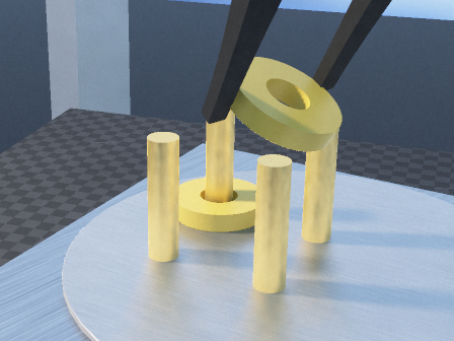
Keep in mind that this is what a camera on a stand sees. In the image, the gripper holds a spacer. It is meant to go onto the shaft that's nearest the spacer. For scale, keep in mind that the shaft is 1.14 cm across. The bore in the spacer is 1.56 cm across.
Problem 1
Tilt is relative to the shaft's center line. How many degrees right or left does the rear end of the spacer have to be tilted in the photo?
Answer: 24° left.
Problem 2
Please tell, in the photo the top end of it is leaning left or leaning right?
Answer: right
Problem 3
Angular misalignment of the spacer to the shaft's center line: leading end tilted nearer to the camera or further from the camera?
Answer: Further
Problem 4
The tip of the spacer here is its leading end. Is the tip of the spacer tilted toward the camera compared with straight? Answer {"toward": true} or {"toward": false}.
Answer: {"toward": false}
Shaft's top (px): [274, 160]
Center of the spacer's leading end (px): [277, 112]
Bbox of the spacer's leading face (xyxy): [223, 75, 330, 152]
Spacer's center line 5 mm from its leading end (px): [284, 100]
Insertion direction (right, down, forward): [-0.01, 0.94, 0.34]
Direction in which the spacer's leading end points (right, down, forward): [-0.39, 0.75, 0.54]
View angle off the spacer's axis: 62°
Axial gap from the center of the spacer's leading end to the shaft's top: 17 mm
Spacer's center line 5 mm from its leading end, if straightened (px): [278, 97]
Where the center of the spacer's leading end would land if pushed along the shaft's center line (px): [275, 160]
